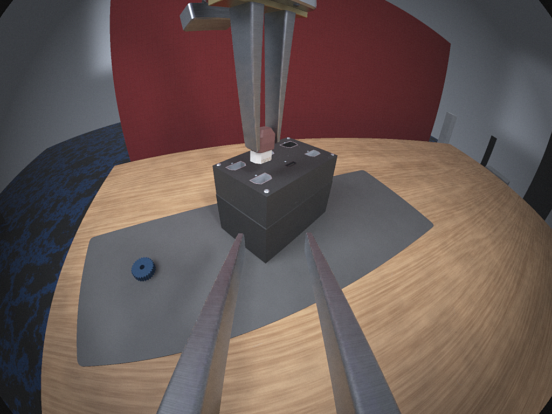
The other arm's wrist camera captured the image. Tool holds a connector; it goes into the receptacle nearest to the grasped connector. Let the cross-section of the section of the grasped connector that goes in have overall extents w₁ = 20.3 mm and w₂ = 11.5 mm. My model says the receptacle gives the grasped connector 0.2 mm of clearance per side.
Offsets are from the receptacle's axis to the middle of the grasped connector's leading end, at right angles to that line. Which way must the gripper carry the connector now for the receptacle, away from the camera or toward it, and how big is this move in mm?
Toward the camera, 5 mm.

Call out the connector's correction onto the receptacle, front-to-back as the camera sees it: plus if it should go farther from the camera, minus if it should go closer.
-5 mm

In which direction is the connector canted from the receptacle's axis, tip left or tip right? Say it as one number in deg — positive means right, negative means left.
-2

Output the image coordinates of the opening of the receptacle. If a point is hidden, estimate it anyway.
[262, 178]

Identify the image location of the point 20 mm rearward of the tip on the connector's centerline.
[262, 140]

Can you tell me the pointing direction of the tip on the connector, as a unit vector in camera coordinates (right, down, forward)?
[-0.08, 0.81, 0.58]

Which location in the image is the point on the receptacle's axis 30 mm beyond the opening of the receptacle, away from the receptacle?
[262, 151]

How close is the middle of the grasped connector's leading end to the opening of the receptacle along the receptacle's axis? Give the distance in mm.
19 mm

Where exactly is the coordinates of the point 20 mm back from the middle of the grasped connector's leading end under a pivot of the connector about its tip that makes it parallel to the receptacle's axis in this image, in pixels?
[262, 141]

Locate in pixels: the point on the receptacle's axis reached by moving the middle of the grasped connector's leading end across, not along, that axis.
[262, 162]

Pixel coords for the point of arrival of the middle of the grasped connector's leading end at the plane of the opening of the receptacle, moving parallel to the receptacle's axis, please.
[261, 176]
